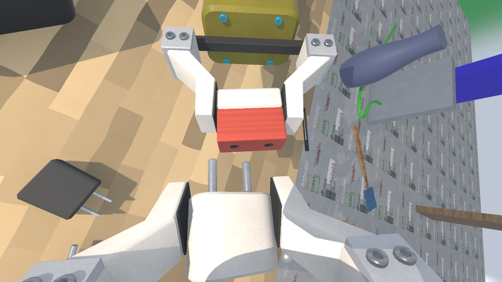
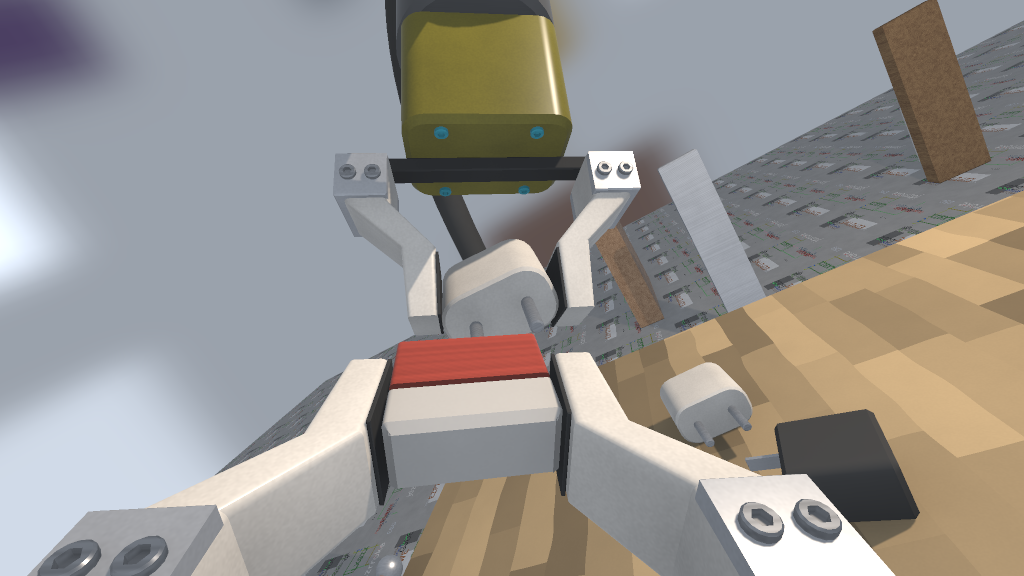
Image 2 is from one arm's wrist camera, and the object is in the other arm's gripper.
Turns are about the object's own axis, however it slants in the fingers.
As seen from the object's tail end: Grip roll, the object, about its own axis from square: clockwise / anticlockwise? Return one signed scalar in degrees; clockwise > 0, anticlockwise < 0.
25.1
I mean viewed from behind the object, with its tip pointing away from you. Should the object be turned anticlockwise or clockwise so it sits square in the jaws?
anticlockwise
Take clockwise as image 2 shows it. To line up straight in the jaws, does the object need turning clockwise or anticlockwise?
clockwise
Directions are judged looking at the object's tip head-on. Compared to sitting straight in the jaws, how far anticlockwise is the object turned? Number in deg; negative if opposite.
25.1
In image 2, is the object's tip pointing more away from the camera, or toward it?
toward
